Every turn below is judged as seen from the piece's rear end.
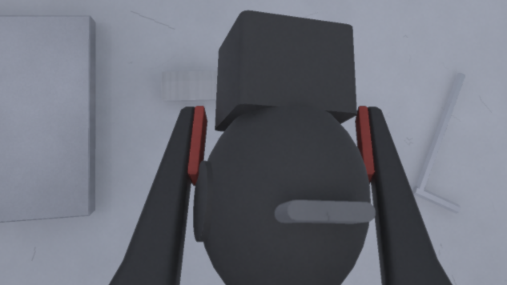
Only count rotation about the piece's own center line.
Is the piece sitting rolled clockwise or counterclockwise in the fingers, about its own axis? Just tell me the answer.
Clockwise
